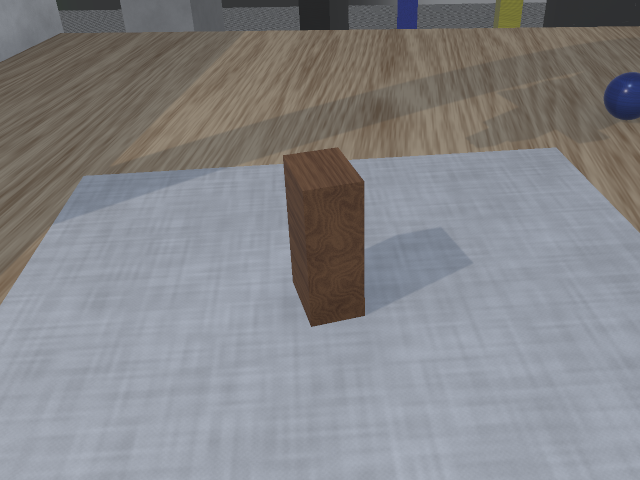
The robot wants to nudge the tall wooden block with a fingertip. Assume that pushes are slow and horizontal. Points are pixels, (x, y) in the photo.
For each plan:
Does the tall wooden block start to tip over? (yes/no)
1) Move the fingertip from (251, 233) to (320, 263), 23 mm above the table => no
